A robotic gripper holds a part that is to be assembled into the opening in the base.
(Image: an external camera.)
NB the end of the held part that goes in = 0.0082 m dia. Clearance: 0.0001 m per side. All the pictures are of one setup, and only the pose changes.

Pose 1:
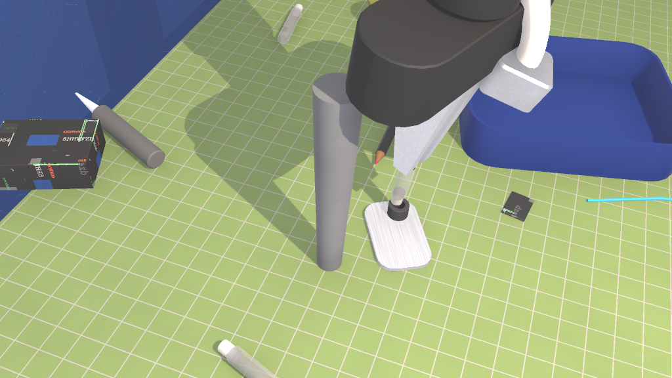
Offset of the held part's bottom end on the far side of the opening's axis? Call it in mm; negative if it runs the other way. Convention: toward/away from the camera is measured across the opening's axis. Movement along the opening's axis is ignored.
1.6
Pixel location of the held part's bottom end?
[396, 201]
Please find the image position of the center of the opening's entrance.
[399, 204]
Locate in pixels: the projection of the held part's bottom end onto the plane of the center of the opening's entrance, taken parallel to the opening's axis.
[396, 202]
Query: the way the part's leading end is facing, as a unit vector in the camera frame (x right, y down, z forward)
[-0.13, 0.60, 0.79]

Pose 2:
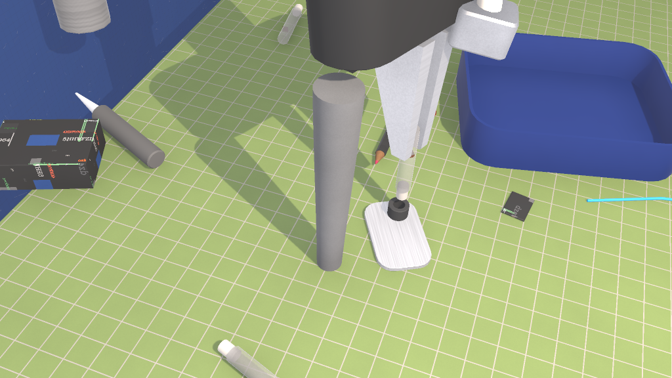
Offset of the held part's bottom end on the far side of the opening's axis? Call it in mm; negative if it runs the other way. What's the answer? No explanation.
1.3
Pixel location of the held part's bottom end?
[401, 196]
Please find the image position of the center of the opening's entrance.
[399, 204]
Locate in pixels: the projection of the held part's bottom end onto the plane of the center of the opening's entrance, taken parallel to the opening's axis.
[400, 202]
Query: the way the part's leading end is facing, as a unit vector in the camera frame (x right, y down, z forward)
[-0.03, 0.70, 0.71]

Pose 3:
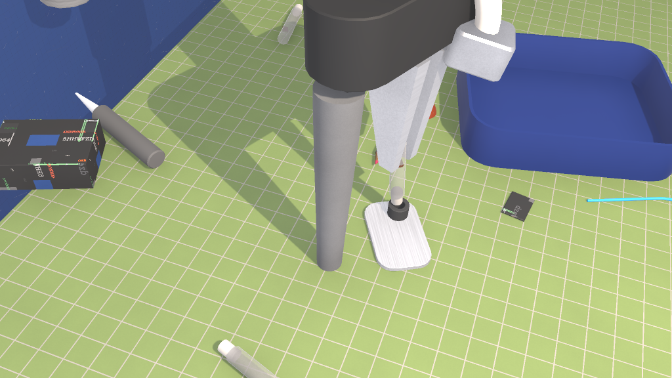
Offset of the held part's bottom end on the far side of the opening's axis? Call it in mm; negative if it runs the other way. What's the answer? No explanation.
0.3
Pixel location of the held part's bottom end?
[396, 201]
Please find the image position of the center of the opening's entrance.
[399, 204]
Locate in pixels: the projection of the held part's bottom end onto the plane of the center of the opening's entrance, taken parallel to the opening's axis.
[396, 203]
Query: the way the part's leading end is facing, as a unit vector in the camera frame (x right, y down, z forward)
[0.05, 0.63, 0.77]

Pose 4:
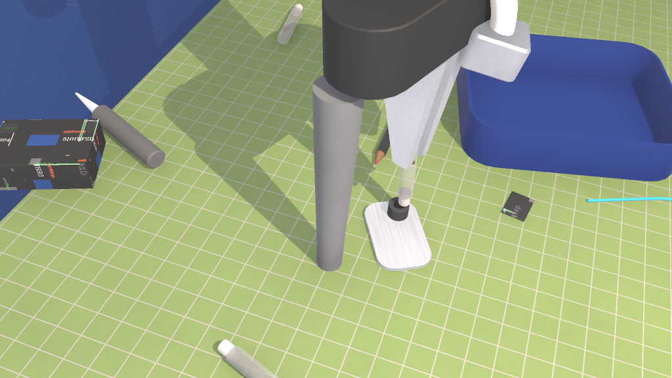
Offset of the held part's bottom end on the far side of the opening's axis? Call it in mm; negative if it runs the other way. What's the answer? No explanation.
0.8
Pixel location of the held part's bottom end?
[404, 202]
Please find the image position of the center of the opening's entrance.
[399, 204]
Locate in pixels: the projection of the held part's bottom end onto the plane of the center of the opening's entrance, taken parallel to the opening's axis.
[403, 204]
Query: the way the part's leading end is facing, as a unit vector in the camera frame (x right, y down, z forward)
[0.00, 0.70, 0.72]

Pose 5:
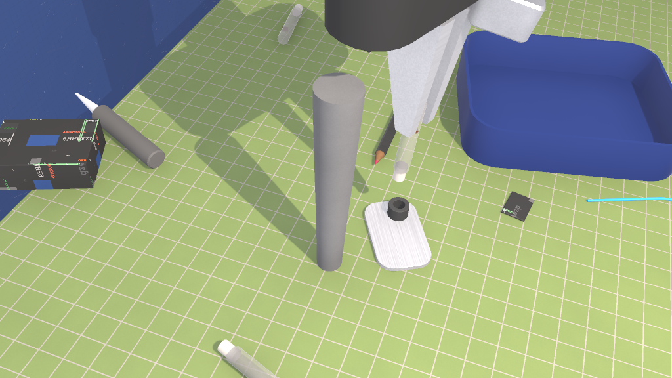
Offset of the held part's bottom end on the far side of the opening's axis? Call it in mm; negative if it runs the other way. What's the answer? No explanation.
-4.5
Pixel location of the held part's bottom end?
[398, 178]
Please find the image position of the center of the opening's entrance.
[399, 204]
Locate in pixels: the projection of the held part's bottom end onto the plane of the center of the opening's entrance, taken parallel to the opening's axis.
[393, 207]
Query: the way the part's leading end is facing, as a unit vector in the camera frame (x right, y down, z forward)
[-0.14, 0.74, 0.66]

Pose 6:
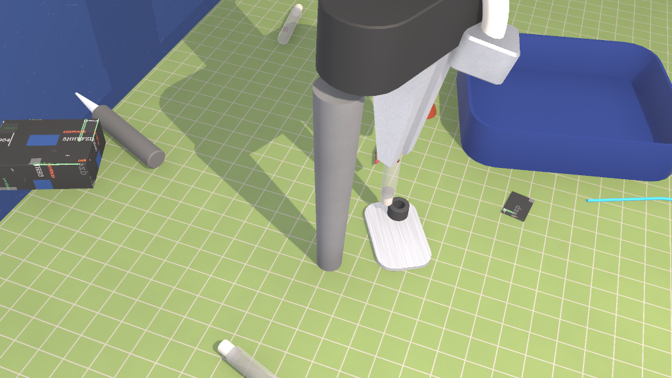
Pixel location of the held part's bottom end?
[386, 202]
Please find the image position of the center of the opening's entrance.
[399, 204]
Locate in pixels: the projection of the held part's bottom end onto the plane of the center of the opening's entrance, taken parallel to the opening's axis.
[386, 202]
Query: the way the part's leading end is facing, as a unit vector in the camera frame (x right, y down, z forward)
[-0.06, 0.72, 0.69]

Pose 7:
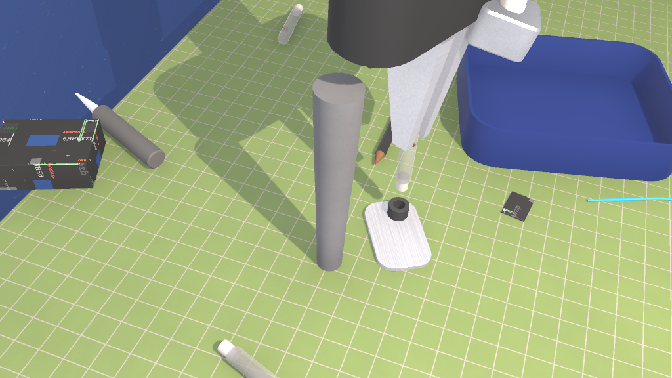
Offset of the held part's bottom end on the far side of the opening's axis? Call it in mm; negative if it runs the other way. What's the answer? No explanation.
0.0
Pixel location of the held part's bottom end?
[401, 187]
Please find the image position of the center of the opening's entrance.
[399, 204]
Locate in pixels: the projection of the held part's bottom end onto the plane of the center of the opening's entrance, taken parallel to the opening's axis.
[399, 204]
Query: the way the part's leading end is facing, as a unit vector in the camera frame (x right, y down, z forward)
[-0.05, 0.71, 0.71]
